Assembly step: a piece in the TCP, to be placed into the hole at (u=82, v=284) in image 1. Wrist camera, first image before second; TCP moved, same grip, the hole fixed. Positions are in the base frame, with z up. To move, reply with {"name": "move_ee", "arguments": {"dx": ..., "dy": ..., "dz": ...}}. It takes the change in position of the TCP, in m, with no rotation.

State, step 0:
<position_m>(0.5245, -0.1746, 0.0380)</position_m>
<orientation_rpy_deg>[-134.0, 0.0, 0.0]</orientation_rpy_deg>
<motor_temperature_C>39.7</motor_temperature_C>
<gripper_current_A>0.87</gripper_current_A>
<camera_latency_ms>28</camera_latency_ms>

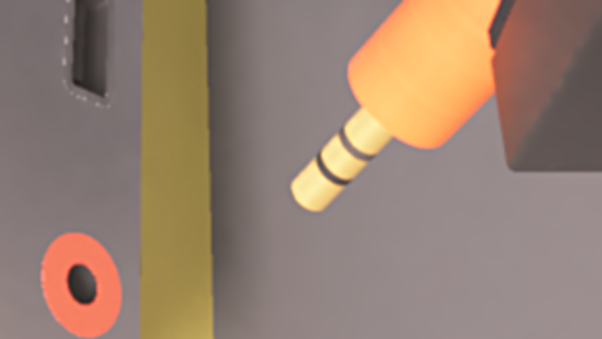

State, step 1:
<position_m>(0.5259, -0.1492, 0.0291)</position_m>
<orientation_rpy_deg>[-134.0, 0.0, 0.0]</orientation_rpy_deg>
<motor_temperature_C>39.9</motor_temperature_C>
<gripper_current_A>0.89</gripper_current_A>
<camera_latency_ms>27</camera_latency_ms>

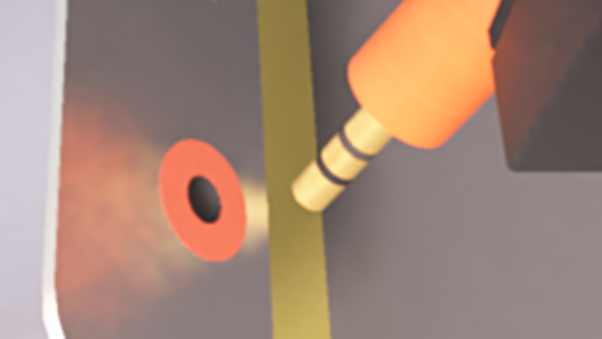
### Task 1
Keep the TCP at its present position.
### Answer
{"name": "move_ee", "arguments": {"dx": 0.0000, "dy": 0.0000, "dz": 0.0000}}

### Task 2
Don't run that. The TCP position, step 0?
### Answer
(0.5245, -0.1746, 0.0380)
